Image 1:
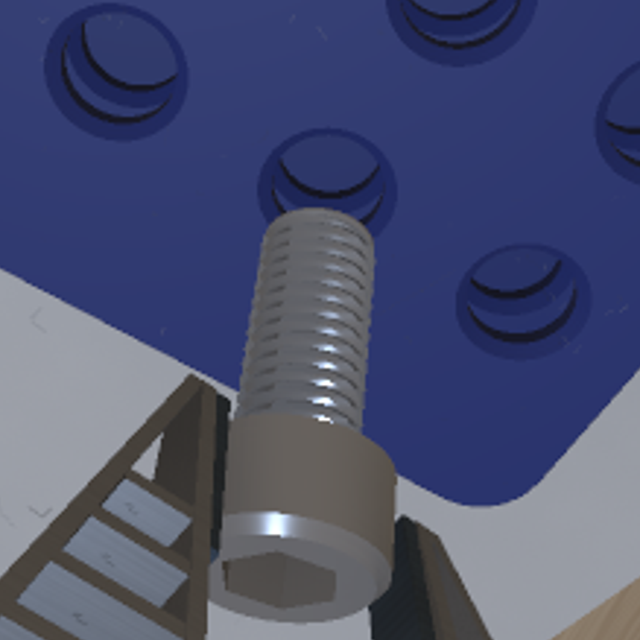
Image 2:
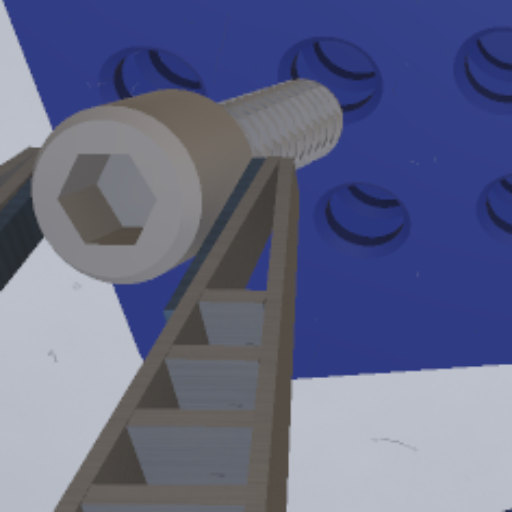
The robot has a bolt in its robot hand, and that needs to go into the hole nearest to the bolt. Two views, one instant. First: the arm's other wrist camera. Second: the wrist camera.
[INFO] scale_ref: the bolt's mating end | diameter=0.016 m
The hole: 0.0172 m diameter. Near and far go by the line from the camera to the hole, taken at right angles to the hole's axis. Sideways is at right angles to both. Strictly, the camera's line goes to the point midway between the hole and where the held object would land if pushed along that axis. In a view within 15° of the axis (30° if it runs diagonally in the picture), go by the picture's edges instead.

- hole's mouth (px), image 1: [327, 192]
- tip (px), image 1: [319, 242]
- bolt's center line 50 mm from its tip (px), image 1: [279, 581]
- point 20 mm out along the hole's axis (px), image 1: [323, 255]
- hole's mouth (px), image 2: [330, 81]
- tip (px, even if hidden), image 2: [305, 118]
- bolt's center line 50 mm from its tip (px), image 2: [106, 199]
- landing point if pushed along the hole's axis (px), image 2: [331, 78]
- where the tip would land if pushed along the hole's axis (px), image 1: [322, 196]
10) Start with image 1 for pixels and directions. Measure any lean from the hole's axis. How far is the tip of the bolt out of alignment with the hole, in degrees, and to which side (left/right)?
2 degrees, right
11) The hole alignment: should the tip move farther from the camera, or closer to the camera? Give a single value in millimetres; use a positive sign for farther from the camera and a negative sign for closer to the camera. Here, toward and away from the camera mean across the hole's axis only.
-0.6
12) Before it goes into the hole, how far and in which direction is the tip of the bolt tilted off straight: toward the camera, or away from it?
22° toward the camera
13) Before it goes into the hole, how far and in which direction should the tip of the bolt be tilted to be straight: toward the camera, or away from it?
22° away from the camera
